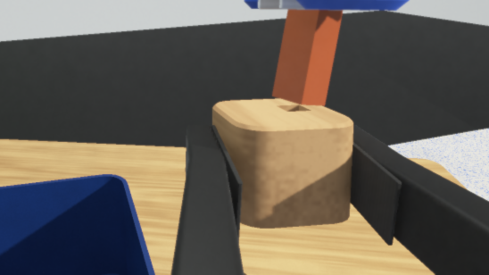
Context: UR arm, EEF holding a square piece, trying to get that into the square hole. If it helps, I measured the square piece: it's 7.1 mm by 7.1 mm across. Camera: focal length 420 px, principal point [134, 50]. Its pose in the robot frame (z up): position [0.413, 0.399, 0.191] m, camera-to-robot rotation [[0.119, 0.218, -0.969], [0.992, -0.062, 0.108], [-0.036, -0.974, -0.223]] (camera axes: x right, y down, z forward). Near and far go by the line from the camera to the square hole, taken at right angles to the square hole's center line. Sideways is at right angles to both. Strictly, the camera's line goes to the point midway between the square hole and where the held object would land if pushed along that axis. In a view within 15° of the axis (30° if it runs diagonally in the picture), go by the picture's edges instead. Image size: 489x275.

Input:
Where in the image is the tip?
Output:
[297, 100]
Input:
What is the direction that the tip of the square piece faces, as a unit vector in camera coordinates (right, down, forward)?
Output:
[-0.16, 0.99, 0.07]
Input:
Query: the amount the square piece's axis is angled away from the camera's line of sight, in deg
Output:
83
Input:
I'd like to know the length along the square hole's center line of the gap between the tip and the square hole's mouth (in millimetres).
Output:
12.2
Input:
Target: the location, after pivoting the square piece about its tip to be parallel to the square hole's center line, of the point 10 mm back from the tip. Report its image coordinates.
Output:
[299, 51]
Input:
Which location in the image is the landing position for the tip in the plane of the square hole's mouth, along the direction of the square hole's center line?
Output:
[296, 159]
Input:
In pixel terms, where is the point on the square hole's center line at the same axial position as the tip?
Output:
[294, 68]
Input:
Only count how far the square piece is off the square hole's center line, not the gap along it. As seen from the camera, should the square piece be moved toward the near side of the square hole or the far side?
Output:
far
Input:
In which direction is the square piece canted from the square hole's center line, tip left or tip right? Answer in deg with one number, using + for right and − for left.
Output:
-8
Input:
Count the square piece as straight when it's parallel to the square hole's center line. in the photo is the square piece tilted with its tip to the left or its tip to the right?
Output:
left
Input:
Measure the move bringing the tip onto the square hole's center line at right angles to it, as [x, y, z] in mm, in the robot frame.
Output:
[-40.8, 20.5, -5.7]
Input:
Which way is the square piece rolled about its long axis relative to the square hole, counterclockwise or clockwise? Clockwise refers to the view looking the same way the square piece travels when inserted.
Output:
counterclockwise
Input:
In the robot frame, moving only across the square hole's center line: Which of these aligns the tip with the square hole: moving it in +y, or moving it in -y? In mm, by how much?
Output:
20.5 mm +y
